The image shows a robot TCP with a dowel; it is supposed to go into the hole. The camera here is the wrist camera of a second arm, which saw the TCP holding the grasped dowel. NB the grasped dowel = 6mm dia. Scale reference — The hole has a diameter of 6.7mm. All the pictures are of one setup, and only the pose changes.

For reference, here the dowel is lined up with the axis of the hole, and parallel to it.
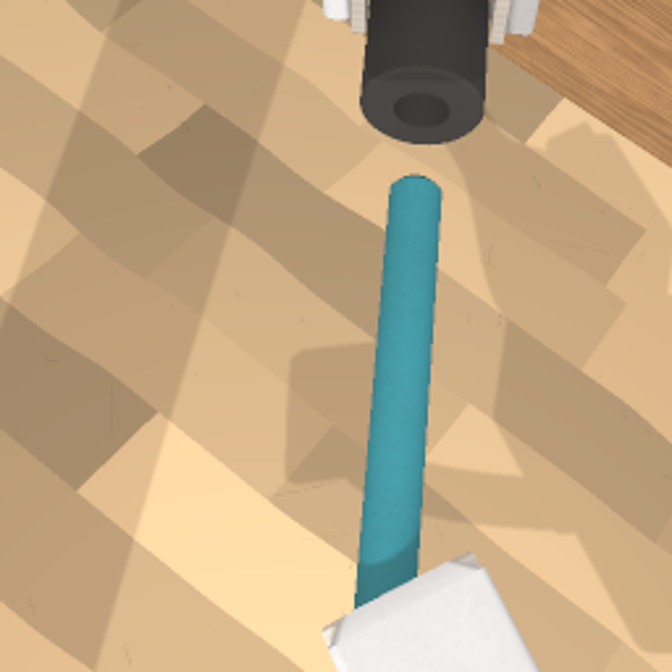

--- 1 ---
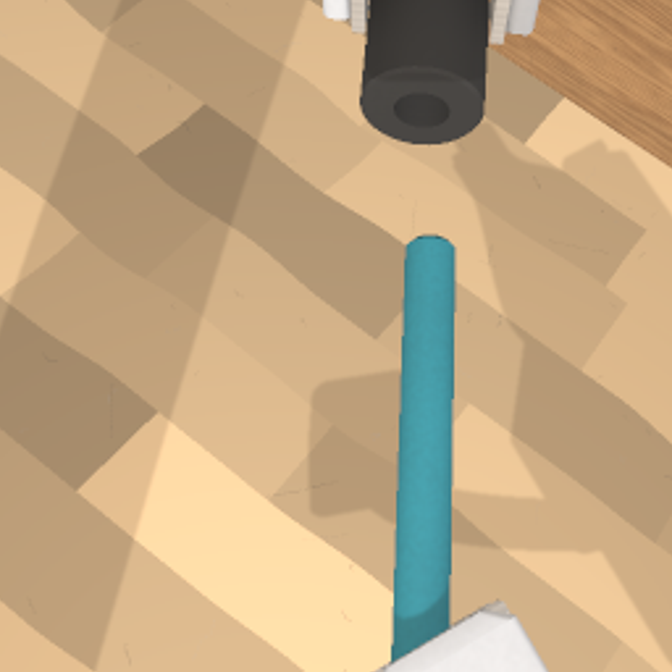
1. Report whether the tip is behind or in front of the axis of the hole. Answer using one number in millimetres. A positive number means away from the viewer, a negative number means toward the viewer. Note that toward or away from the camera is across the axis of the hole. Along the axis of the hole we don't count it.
5.7
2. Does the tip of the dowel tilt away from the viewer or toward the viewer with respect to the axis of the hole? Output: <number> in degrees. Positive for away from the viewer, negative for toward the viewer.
-1

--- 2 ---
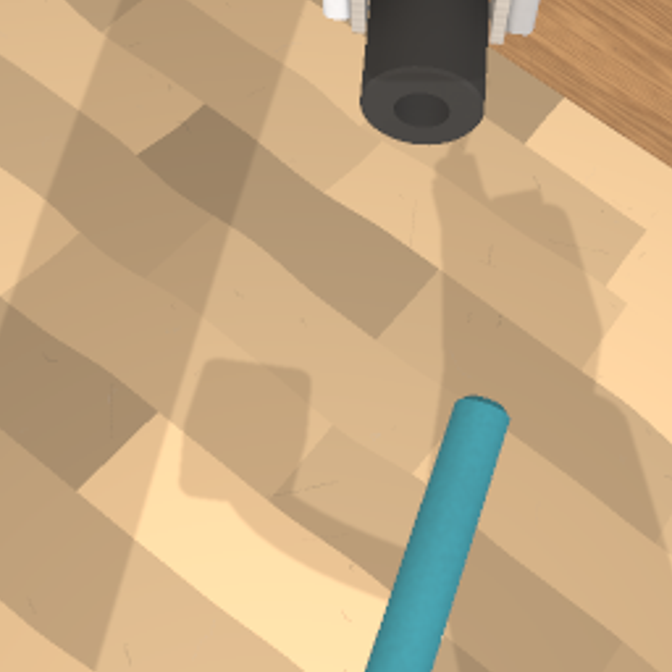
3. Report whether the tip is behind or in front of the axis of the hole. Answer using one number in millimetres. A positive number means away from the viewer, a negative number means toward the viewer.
-0.2
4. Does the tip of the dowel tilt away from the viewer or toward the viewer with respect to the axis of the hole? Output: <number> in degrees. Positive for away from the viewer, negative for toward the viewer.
2

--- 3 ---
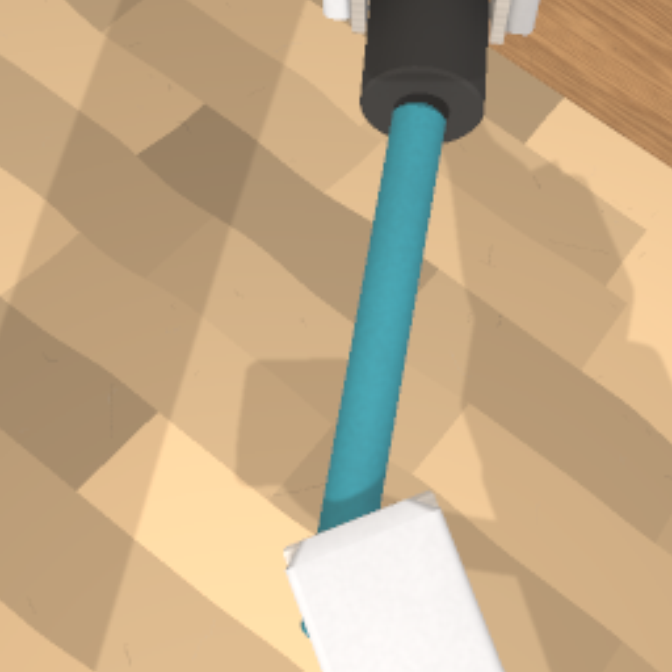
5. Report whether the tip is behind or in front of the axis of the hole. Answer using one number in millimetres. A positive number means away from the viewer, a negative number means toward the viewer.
-4.4
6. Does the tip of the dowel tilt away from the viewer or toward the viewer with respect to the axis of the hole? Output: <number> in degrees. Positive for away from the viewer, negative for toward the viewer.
-9

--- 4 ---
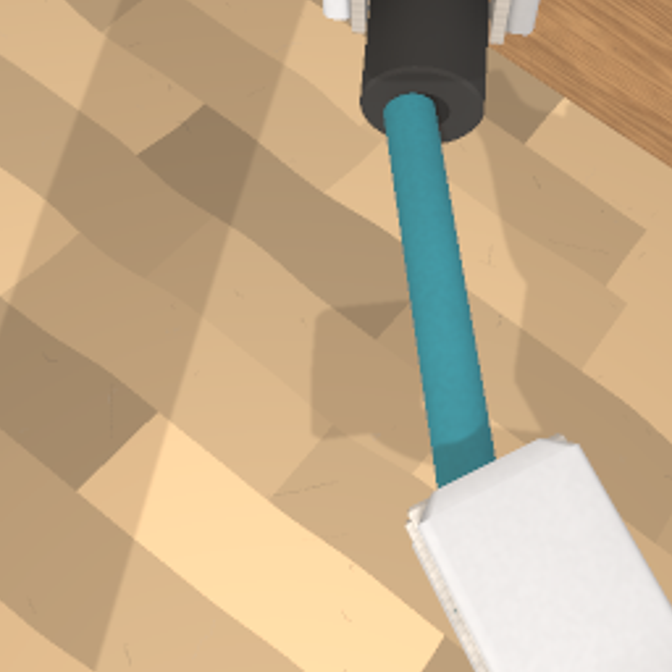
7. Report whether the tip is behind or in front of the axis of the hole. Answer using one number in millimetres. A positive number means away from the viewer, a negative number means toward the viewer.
-1.5
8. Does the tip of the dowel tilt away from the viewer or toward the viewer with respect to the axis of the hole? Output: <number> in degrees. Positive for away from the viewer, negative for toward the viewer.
5

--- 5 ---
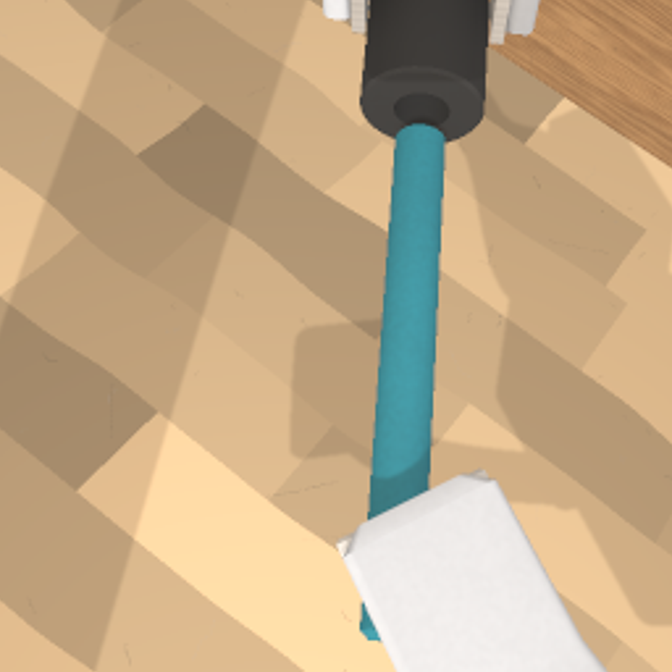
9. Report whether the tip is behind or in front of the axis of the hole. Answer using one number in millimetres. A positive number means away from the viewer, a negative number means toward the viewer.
1.8
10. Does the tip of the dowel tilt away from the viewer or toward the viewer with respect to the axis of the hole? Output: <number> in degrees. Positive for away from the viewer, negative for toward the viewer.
3

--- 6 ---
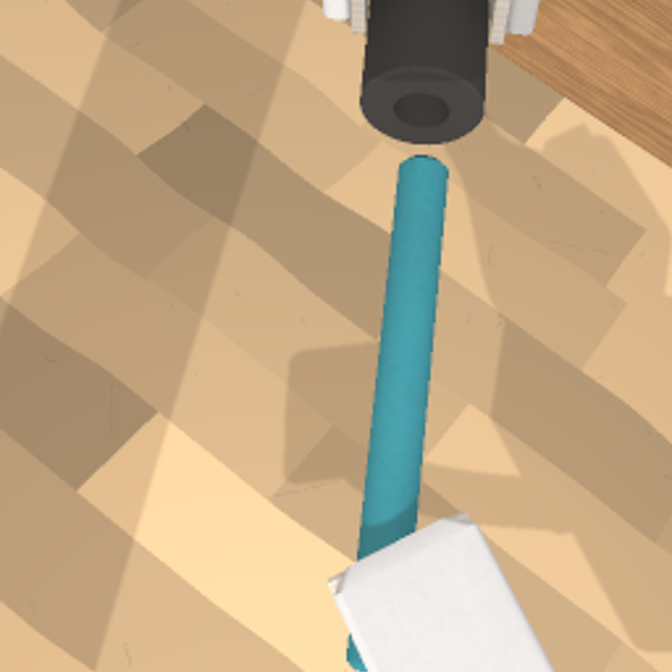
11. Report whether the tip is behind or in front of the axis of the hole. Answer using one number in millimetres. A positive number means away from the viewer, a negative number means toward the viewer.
3.0
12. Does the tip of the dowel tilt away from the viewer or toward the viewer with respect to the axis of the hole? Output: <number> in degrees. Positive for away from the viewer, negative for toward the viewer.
-4

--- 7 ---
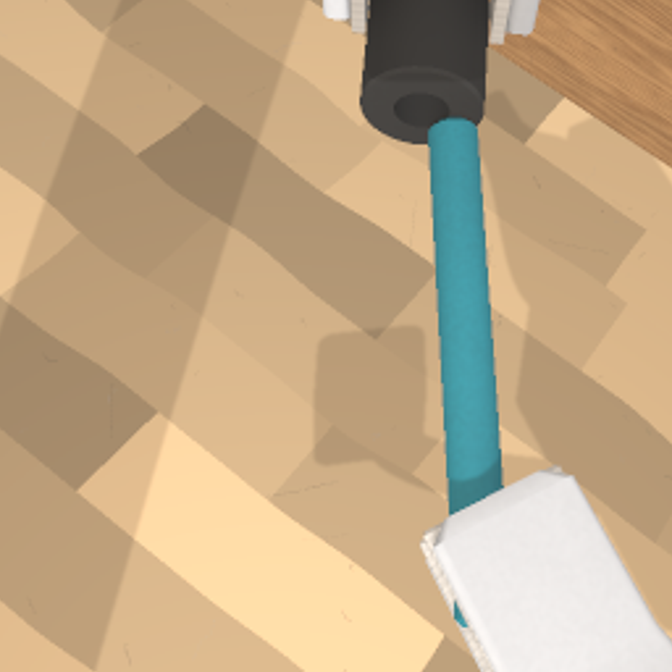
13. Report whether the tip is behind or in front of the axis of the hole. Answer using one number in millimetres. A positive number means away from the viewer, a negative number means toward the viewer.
2.1
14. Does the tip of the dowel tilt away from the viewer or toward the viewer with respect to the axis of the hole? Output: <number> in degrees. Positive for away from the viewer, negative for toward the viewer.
-3
